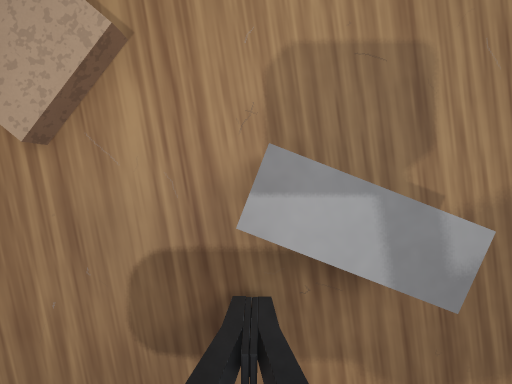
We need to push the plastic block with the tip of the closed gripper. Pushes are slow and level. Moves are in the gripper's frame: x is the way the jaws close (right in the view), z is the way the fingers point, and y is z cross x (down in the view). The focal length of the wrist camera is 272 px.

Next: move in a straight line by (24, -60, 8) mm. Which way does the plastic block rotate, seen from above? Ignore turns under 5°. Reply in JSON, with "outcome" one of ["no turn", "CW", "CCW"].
{"outcome": "CW"}

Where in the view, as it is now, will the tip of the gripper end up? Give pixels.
(315, 157)

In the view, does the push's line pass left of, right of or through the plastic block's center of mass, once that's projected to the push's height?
Left of it
